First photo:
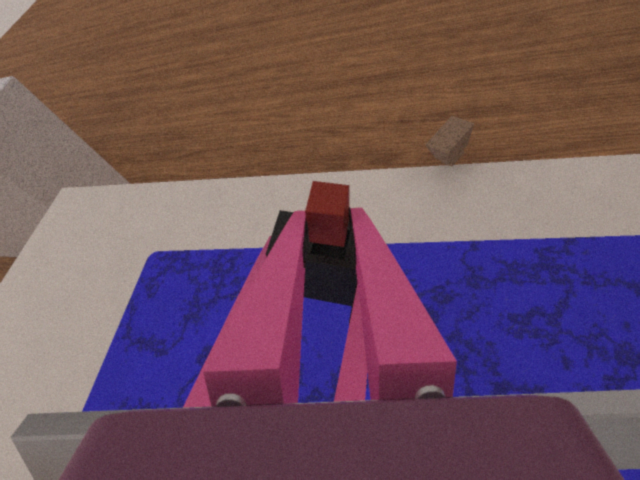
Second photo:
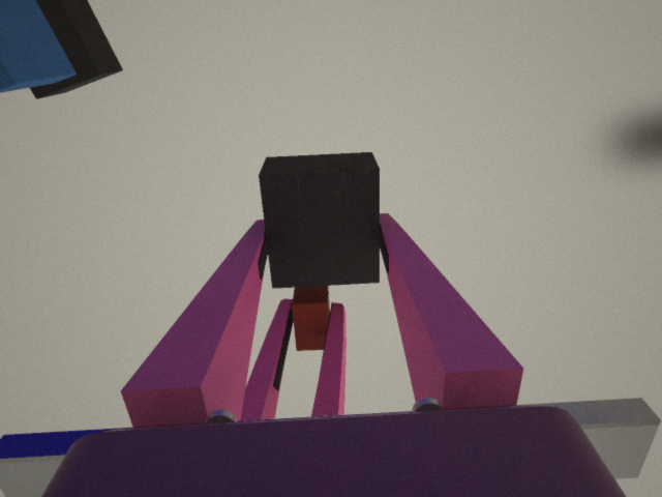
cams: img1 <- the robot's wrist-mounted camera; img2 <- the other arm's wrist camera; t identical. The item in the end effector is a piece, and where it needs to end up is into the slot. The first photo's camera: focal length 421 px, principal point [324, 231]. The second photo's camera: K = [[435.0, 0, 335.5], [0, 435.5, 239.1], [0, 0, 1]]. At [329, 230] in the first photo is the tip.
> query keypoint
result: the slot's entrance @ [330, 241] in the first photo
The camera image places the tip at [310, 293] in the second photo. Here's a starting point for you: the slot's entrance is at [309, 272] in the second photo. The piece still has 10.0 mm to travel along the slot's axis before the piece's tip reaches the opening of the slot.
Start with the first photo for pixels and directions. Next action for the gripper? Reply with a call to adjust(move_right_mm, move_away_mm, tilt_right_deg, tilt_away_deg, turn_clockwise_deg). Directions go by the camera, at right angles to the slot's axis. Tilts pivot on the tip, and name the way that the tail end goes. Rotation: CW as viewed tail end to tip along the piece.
adjust(-0.1, 0.0, 0, 0, 2)
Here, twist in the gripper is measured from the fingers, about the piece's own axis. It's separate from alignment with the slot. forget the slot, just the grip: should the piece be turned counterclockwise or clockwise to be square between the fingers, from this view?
counterclockwise
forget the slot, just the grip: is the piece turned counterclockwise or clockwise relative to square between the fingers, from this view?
clockwise
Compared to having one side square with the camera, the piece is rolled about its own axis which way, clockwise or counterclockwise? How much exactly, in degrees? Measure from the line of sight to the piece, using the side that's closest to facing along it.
clockwise, 14°
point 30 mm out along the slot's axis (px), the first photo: [327, 203]
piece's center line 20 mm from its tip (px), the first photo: [328, 203]
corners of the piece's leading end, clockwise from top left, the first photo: [316, 213], [349, 218], [343, 247], [309, 242]
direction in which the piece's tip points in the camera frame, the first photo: [0.05, 0.51, 0.86]
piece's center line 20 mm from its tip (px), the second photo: [313, 333]
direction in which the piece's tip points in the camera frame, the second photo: [-0.04, -0.90, -0.43]
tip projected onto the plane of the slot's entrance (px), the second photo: [309, 272]
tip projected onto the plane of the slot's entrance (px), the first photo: [330, 241]
